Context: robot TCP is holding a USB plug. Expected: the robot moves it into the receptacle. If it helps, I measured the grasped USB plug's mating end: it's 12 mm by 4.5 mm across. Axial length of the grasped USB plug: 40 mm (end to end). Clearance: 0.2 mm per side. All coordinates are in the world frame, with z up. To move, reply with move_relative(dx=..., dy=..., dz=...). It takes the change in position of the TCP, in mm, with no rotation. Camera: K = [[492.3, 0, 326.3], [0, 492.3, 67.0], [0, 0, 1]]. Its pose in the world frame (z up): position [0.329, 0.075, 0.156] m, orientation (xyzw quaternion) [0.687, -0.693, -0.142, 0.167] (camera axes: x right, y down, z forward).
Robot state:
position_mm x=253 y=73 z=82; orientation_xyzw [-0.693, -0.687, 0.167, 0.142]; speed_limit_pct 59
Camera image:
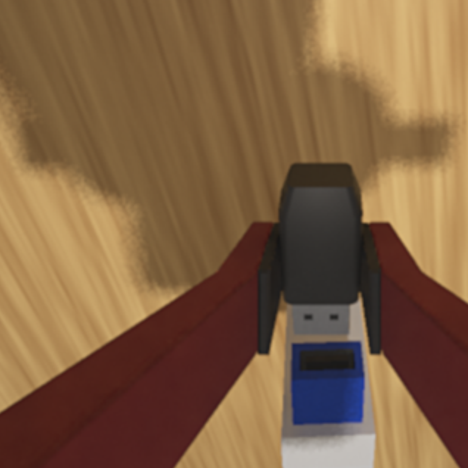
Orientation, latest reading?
[-0.693, -0.687, 0.167, 0.142]
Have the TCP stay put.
move_relative(dx=0, dy=0, dz=0)
